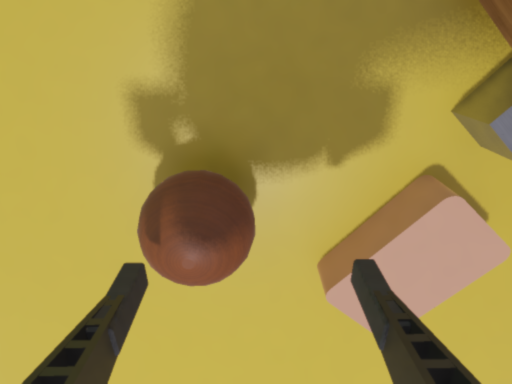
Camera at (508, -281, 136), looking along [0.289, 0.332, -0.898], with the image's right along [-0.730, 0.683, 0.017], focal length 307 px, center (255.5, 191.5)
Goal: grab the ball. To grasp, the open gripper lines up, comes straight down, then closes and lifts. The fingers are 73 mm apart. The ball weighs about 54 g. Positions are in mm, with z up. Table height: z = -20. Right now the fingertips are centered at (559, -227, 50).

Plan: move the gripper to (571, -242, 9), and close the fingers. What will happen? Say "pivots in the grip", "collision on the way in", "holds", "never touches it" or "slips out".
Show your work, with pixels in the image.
Open fingertips: (130, 211) and (286, 209)
Their height above the table: 29 mm
Way in: clear.
The fingers overlap it by 25 mm from their tips.
Width at the pads: 53 mm
Once gripped, the pads press on it about 20° from head-on.
Weight: about 54 g
Center of mass: (198, 226), 10 mm horizontally from the middle of where it's gripped
The pads can hold that.
Answer: holds
